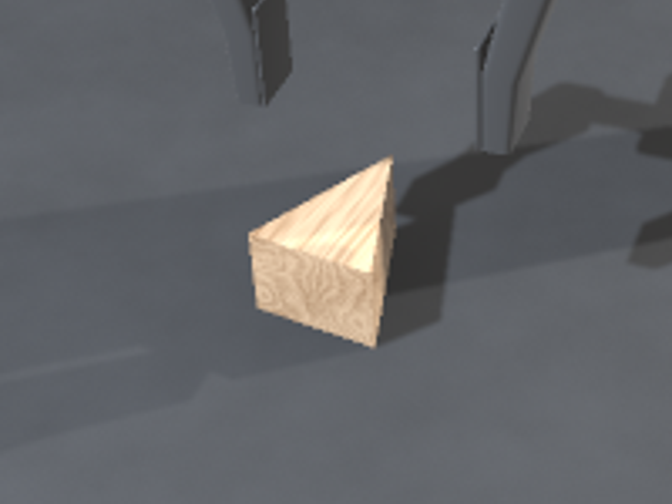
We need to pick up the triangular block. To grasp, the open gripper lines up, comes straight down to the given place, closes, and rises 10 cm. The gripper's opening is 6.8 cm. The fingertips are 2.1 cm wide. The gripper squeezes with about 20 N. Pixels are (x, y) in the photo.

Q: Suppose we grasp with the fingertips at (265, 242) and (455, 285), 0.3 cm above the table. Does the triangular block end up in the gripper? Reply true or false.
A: true
